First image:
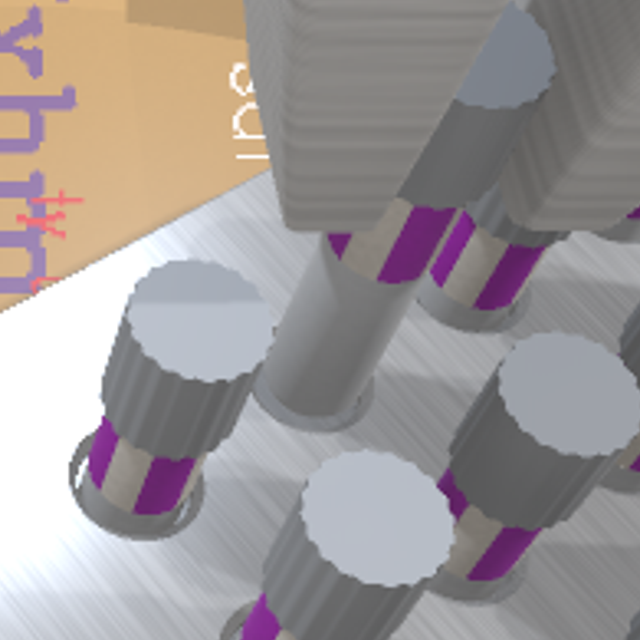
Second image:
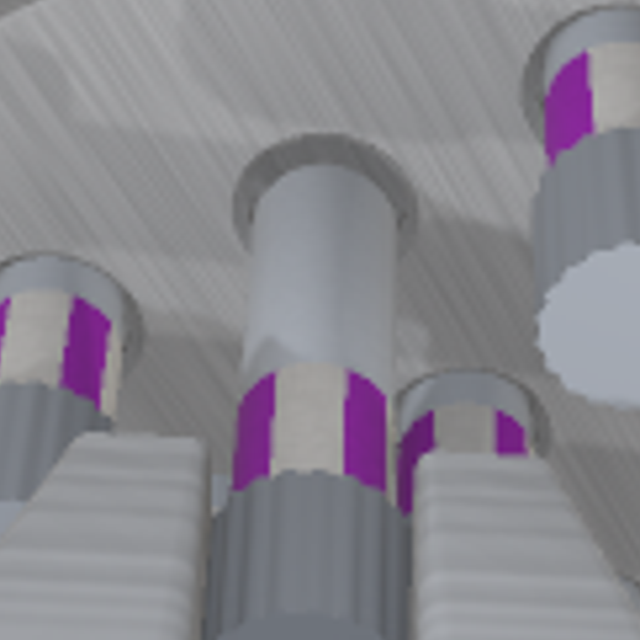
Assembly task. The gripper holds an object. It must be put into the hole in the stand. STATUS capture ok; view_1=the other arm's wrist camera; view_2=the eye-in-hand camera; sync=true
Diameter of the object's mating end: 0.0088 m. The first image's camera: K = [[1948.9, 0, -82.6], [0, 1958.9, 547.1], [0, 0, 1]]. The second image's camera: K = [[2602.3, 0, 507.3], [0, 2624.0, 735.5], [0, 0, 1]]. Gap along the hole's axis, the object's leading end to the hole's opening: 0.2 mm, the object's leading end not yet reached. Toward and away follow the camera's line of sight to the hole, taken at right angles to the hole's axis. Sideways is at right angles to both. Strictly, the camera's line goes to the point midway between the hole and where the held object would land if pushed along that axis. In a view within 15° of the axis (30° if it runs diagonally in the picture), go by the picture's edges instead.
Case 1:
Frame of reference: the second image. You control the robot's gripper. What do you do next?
It's lined up and straight, so push it straight in.
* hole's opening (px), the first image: (309, 377)
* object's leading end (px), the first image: (310, 379)
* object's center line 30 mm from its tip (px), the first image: (427, 147)
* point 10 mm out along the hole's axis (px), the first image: (344, 308)
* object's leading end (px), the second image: (325, 218)
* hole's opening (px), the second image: (325, 213)
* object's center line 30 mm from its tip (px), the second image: (310, 552)
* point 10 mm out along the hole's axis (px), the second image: (321, 314)
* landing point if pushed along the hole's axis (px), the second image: (325, 217)
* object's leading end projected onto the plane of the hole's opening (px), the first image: (310, 380)
